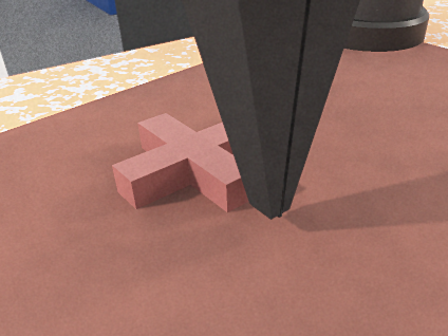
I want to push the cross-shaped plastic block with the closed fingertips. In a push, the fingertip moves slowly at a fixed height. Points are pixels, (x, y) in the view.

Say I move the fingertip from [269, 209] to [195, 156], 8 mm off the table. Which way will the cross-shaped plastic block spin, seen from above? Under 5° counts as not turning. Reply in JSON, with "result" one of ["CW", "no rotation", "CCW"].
{"result": "no rotation"}
